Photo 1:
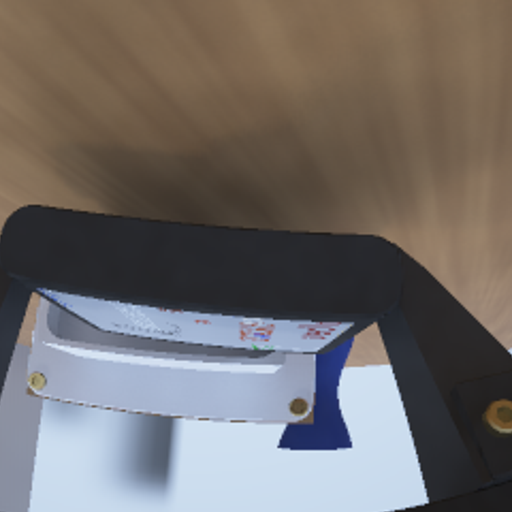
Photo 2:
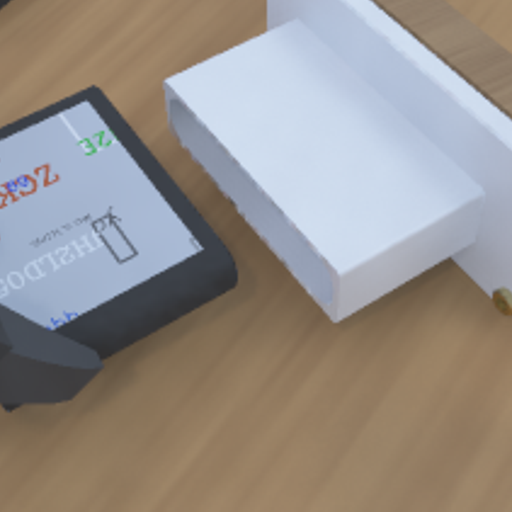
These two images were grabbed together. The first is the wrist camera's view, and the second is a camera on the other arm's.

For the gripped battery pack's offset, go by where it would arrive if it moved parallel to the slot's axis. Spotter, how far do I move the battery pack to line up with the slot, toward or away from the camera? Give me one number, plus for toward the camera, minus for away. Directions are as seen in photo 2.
+10.2 mm
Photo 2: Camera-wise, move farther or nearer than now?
Nearer
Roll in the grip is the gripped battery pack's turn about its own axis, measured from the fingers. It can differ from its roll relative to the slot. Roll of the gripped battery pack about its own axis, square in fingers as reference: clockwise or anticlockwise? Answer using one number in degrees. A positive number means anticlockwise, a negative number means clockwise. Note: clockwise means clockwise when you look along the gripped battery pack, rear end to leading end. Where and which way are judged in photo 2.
-7.6
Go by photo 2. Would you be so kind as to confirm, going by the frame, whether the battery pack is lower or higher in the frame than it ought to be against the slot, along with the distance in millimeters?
Higher, 12.4 mm
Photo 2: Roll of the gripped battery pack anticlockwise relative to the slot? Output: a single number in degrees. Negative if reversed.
-2.6
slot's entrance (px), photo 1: (159, 326)
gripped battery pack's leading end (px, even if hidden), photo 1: (211, 321)
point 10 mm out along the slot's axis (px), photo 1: (153, 321)
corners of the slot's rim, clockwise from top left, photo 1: (52, 289), (280, 307), (278, 358), (43, 336)
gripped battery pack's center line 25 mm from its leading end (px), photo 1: (205, 303)
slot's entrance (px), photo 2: (245, 195)
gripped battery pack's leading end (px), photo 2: (161, 180)
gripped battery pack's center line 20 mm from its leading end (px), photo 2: (89, 216)
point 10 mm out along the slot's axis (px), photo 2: (209, 213)
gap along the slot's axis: 13.8 mm
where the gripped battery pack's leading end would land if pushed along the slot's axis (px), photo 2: (209, 156)
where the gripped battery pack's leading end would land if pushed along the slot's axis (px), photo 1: (214, 328)
